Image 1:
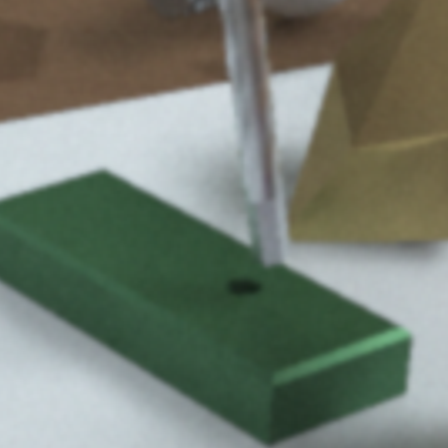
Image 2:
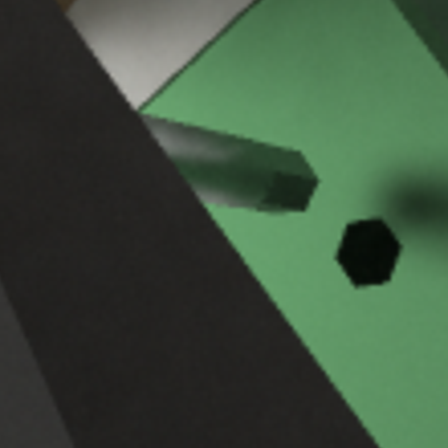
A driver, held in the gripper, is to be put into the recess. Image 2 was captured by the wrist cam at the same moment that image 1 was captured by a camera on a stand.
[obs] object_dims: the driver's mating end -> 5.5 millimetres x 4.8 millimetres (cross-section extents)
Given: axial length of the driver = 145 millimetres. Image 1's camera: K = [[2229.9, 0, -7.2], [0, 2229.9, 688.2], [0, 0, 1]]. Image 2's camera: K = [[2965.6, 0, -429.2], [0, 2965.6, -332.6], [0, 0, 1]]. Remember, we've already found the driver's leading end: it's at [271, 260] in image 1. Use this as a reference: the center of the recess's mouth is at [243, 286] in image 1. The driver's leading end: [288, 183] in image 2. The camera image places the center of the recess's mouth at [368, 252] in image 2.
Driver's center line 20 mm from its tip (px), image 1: [255, 126]
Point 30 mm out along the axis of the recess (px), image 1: [256, 90]
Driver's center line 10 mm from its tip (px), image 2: [240, 172]
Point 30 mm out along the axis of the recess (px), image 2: [159, 201]
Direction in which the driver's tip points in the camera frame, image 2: [0.56, 0.22, 0.80]
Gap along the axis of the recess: 6 mm
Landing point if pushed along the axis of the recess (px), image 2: [330, 194]
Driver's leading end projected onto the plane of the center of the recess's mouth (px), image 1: [268, 301]

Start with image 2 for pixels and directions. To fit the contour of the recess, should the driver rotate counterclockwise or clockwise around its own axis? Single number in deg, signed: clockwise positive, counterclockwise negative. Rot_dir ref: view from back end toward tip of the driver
-4

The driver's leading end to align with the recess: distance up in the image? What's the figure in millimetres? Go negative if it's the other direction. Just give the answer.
-4

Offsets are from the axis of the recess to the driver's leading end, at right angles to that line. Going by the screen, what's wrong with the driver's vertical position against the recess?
It's high

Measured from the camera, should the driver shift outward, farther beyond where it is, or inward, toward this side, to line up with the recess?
Inward

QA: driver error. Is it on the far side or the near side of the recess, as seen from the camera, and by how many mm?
Far side, 5 mm

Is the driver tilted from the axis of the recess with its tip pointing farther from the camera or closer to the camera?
Farther
